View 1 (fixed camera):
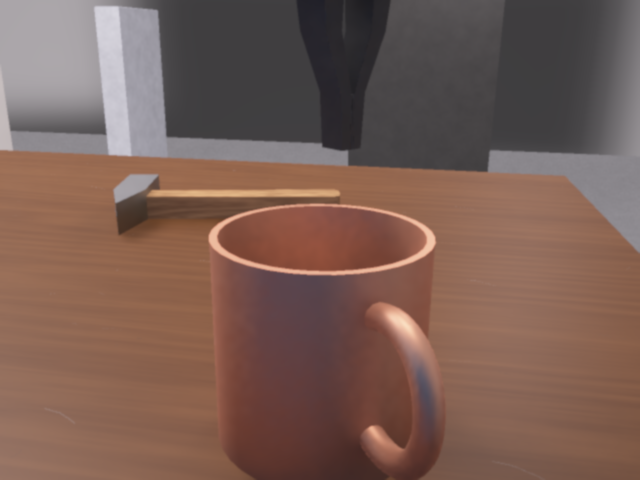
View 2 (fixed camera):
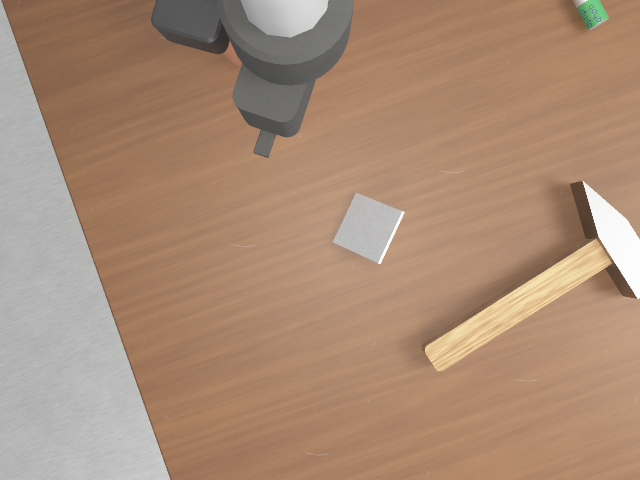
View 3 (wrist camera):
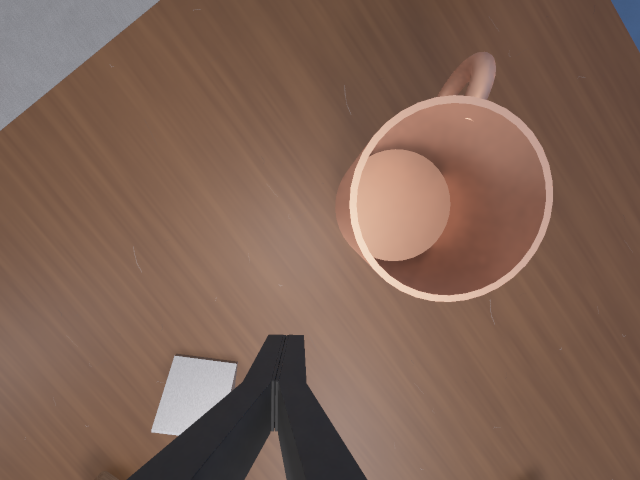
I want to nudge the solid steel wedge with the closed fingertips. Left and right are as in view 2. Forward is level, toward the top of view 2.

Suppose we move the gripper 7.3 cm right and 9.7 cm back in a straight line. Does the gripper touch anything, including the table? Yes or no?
No
